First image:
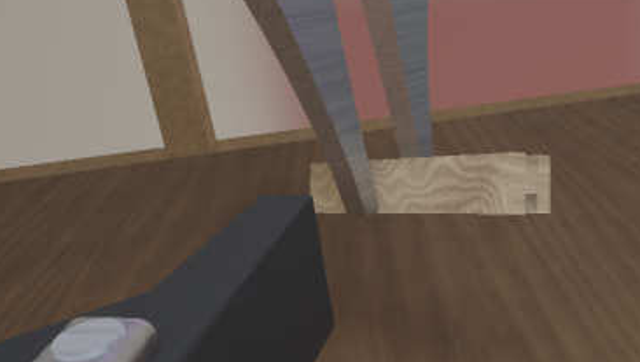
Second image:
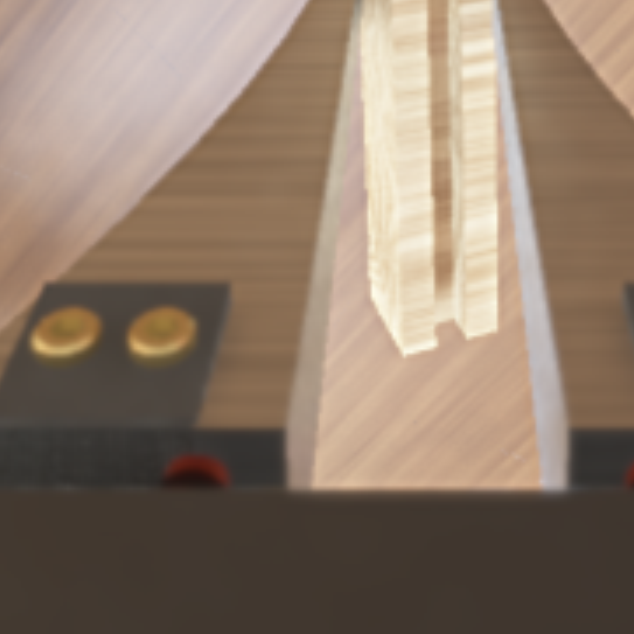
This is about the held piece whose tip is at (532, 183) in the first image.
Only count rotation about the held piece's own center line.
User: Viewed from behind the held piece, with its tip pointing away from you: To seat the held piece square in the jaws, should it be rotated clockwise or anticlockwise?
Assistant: clockwise
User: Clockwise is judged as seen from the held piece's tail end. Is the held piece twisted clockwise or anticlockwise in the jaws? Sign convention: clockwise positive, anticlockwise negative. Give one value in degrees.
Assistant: -21
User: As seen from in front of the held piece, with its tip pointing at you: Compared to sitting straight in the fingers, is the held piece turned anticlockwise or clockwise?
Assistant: clockwise
